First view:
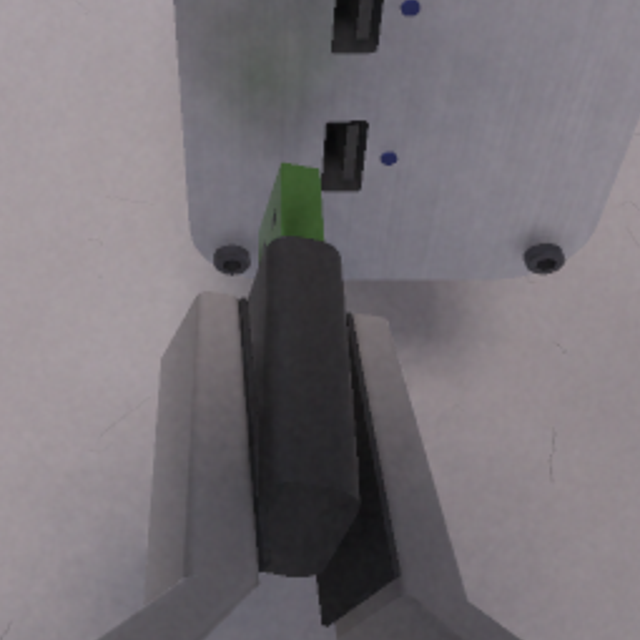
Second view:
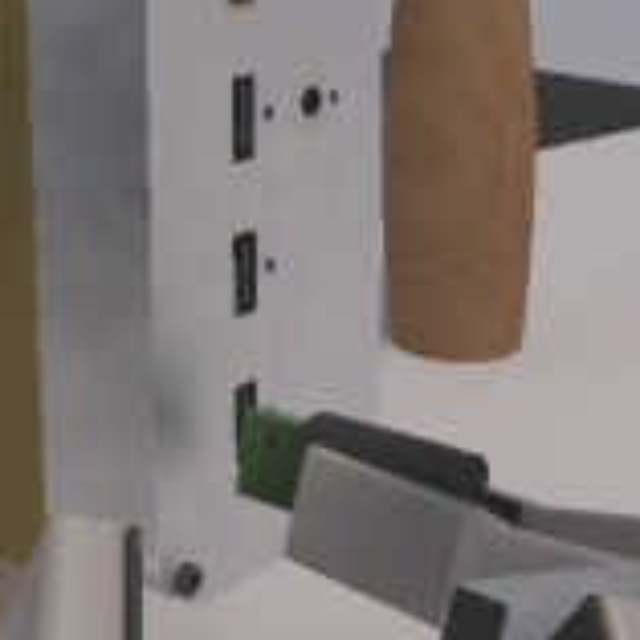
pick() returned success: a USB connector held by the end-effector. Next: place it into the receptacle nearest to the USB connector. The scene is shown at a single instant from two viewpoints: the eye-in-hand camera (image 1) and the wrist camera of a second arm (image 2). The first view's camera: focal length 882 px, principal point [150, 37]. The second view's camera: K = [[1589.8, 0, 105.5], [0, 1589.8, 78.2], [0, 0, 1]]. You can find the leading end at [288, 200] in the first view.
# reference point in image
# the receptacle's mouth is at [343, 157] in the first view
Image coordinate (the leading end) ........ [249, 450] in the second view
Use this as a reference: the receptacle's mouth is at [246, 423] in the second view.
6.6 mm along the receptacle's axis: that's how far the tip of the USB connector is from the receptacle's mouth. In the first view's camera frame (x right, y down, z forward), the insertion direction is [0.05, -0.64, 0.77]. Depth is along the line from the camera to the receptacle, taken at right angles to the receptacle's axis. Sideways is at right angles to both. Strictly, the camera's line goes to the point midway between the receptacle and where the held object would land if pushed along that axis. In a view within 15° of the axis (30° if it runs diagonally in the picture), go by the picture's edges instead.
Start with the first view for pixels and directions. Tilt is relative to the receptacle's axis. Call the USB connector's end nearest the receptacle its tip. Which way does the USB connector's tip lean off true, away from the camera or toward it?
Away
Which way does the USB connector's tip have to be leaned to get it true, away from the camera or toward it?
Toward
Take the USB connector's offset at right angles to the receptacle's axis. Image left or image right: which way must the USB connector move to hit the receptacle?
Image right
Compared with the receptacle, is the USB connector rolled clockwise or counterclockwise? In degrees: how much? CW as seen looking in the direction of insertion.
12° clockwise
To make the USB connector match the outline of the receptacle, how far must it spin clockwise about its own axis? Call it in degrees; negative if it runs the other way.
-12
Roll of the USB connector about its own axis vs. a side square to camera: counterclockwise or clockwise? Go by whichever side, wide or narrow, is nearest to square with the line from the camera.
Clockwise
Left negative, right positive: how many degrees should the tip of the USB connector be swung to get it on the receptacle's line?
-3°
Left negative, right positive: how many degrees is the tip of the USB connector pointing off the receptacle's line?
3°
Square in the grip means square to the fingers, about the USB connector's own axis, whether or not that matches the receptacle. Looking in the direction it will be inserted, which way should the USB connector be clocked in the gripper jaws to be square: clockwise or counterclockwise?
Clockwise
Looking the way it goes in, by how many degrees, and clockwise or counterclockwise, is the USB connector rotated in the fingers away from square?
It's rotated 7° counterclockwise away from square.
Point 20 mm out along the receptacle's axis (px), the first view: [367, 301]
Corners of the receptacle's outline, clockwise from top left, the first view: [325, 121], [369, 120], [360, 191], [320, 192]
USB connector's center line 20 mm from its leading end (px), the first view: [291, 351]
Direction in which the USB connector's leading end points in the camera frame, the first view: [0.11, -0.58, 0.80]
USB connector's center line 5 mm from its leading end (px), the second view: [275, 458]
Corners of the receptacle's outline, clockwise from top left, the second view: [234, 387], [257, 378], [257, 458], [235, 468]
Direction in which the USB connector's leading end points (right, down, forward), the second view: [-0.65, -0.05, 0.75]
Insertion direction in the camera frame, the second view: [-0.70, -0.11, 0.71]
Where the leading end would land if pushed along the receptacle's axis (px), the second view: [214, 437]
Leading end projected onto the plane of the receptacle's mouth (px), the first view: [284, 158]
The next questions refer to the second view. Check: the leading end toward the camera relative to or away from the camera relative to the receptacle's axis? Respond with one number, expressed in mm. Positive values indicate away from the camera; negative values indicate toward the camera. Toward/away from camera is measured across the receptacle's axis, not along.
-6
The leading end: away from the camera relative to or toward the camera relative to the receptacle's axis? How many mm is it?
6 mm toward
